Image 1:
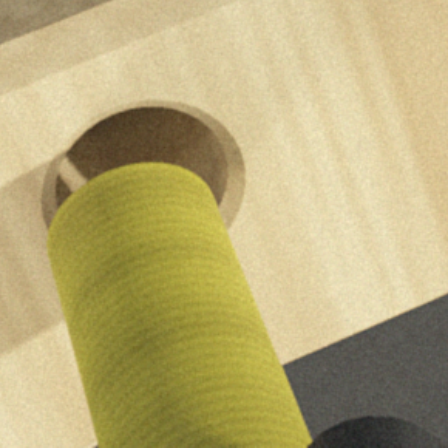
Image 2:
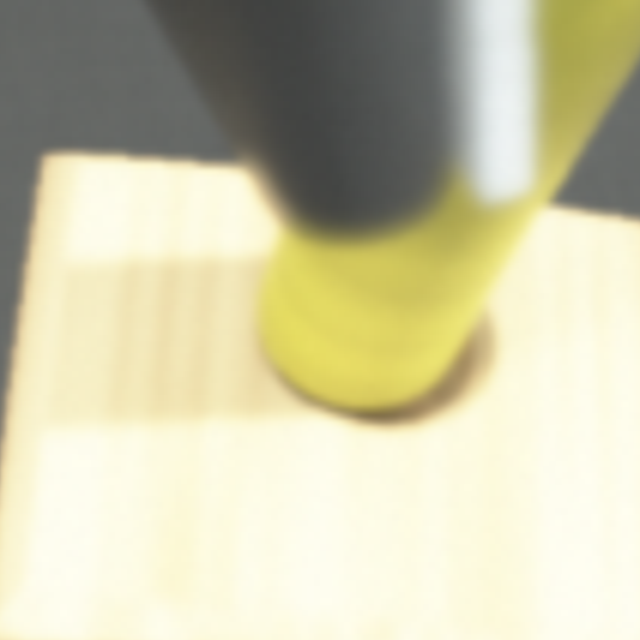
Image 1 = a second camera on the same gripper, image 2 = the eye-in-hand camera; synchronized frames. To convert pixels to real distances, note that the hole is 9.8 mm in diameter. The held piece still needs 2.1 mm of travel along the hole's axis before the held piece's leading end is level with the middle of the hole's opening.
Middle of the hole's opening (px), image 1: (145, 190)
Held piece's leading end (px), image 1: (132, 230)
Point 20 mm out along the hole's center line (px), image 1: (215, 430)
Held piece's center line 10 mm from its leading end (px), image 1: (178, 367)
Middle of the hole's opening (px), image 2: (379, 332)
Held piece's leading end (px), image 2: (358, 314)
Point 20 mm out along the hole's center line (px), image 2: (476, 48)
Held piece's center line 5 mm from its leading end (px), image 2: (379, 267)
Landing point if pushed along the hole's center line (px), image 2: (350, 339)
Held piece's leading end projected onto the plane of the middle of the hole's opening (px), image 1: (127, 208)
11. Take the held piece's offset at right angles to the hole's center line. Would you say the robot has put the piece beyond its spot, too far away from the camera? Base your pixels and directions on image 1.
Yes
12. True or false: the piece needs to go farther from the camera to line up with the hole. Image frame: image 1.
False
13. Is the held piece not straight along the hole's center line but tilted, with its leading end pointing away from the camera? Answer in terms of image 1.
No
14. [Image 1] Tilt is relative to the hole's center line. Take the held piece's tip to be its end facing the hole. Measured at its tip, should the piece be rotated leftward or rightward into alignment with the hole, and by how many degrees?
Rightward, 2°
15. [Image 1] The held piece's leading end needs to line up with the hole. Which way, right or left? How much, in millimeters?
1 mm right
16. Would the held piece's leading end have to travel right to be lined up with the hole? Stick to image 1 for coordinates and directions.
Yes
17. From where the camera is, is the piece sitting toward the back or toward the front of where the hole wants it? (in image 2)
front
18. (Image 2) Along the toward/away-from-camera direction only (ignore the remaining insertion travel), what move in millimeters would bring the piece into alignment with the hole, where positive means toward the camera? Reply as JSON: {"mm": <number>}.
{"mm": -1}
